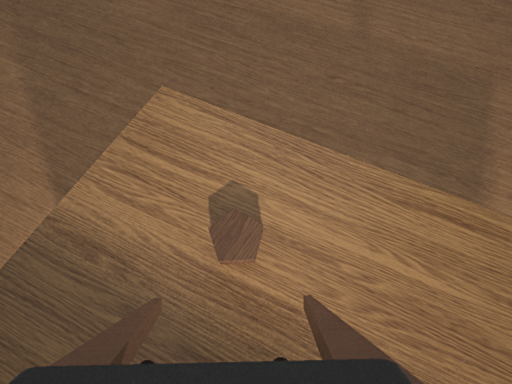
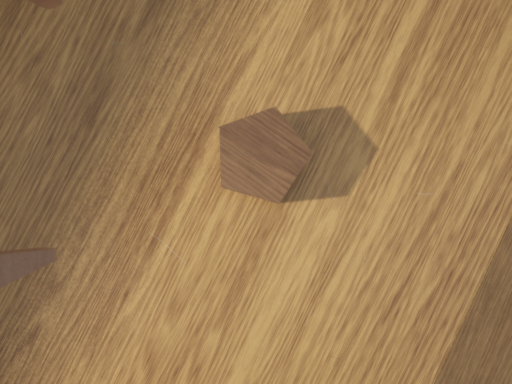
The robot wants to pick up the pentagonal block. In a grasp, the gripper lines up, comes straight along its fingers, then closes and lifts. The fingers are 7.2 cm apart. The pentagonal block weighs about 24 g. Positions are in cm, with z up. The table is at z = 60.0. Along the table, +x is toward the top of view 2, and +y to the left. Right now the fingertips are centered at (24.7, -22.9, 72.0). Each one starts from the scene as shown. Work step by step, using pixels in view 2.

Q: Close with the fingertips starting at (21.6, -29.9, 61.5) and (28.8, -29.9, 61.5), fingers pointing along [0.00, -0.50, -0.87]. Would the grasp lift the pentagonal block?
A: Open fingertips: (273, 219) and (272, 94)
Their height above the table: 1.5 cm
Way in: clear.
The fingers overlap it by 0.8 cm from their tips.
Width at the pads: 5.4 cm
Once gripped, the pads press on it about 10° from head-on.
Weight: about 24 g
Center of mass: (261, 157)
The pads can hold that.
Answer: Yes

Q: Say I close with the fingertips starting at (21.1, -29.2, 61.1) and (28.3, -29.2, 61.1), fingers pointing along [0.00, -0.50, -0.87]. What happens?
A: Open fingertips: (260, 227) and (260, 105)
Their height above the table: 1.1 cm
Way in: clear.
The fingers overlap it by 1.3 cm from their tips.
Width at the pads: 5.0 cm
Once gripped, the pads press on it about 20° from head-on.
Weight: about 24 g
Center of mass: (261, 157)
The pads can hold that.
Answer: It's held firmly, and lifts cleanly.

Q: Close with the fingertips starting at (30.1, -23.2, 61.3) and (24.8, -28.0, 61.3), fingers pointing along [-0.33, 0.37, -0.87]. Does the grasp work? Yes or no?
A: Open fingertips: (159, 73) and (241, 164)
Their height above the table: 1.3 cm
Way in: a finger hits the pentagonal block at (249, 154).
Answer: No

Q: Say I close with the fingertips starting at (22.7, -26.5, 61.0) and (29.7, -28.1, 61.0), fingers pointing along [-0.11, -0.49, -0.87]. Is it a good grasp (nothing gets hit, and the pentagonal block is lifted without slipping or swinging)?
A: Open fingertips: (215, 200) and (242, 82)
Their height above the table: 1.0 cm
Way in: clear.
The fingers overlap it by 1.2 cm from their tips.
They meet a corner or a slope.
That's too steep for friction to hold.
Answer: No.

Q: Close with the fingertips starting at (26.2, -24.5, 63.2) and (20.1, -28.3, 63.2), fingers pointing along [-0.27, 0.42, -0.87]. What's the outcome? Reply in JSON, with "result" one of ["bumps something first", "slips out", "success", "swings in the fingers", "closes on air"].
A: Open fingertips: (172, 133) and (244, 248)
Their height above the table: 3.2 cm
Way in: clear.
Between the pads: nothing. They close 2.1 cm to the side of it.
Answer: {"result": "closes on air"}
